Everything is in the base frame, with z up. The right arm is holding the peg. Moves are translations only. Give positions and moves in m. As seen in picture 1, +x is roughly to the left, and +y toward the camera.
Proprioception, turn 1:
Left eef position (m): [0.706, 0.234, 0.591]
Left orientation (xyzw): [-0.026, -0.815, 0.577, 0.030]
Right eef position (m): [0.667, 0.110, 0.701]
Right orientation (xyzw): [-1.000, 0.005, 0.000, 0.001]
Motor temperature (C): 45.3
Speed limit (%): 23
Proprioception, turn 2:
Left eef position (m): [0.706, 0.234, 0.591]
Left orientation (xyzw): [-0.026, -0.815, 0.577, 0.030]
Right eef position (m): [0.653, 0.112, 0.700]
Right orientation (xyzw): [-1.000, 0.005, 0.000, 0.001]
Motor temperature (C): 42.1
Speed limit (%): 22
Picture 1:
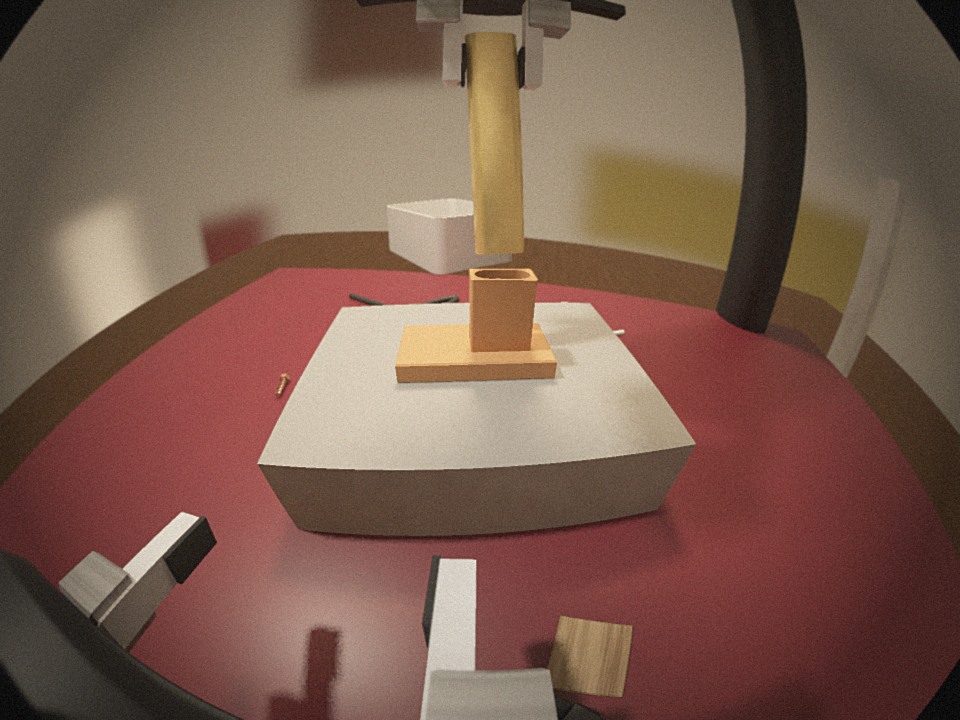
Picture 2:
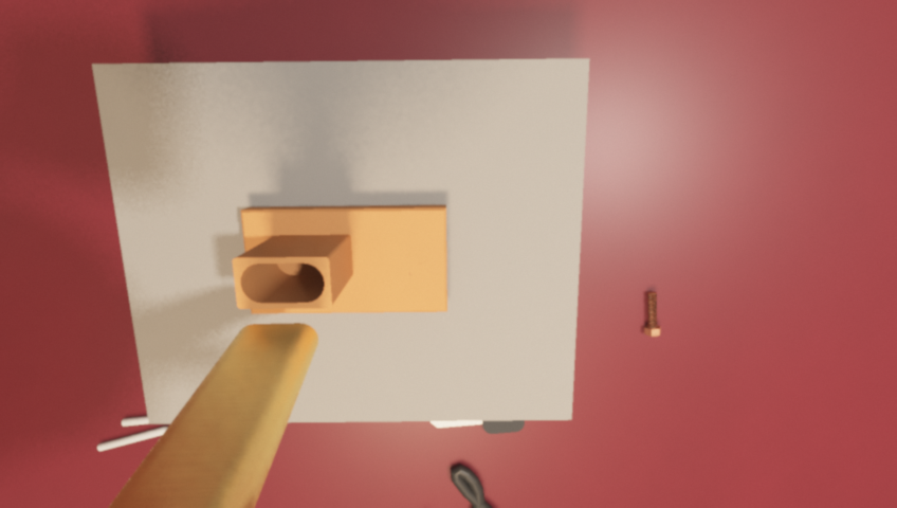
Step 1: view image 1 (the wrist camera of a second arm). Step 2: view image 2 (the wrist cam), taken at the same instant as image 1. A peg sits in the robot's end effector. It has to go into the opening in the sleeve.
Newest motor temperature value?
42.1 C
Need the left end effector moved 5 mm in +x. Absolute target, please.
[0.711, 0.234, 0.591]
